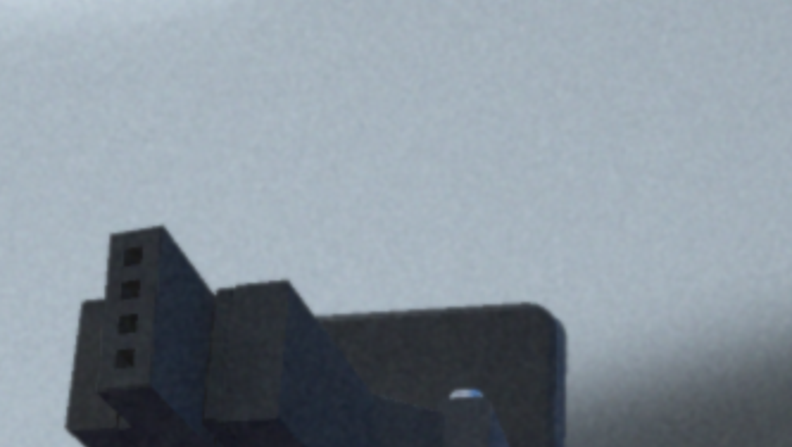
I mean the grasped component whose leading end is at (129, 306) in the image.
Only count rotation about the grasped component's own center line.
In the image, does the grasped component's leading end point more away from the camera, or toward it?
toward

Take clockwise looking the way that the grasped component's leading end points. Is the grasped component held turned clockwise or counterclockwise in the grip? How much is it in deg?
2.6° clockwise

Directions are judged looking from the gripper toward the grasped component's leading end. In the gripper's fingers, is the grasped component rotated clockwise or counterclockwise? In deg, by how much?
2.6° clockwise

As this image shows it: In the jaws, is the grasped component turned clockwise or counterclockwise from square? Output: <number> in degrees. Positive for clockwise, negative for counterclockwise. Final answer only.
-2.6
